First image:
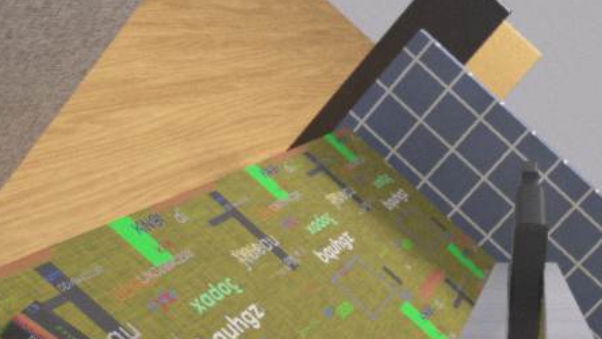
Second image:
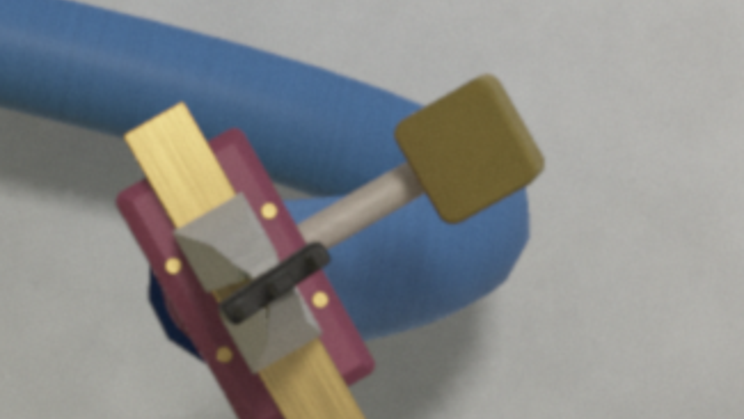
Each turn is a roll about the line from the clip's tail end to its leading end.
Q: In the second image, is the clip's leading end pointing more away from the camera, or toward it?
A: toward

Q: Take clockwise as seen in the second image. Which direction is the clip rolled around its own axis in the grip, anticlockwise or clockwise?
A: anticlockwise

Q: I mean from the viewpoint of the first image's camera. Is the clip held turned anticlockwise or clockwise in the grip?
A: clockwise
